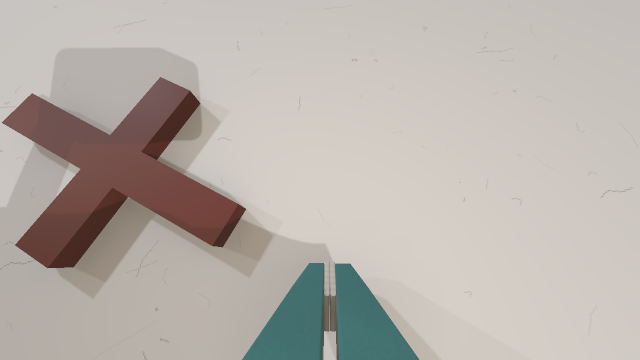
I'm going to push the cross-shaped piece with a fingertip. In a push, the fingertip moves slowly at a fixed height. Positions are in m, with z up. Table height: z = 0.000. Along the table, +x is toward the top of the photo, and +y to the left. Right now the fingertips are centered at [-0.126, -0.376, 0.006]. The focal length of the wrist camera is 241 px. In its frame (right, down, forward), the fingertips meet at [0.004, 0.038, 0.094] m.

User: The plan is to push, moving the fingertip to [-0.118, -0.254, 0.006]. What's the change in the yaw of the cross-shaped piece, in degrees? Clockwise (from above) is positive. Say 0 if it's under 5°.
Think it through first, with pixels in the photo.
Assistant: The push goes from [329, 278] to [35, 256].
In the photo, it goes mostly left.
The center of mass is at [120, 164].
The push's line passes below the center of mass.
Pushing left, below the center of mass, turns it clockwise.
Answer: 18

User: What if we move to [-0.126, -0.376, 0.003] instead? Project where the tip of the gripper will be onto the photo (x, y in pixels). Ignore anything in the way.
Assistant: [329, 277]

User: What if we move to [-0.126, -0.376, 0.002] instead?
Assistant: [329, 277]
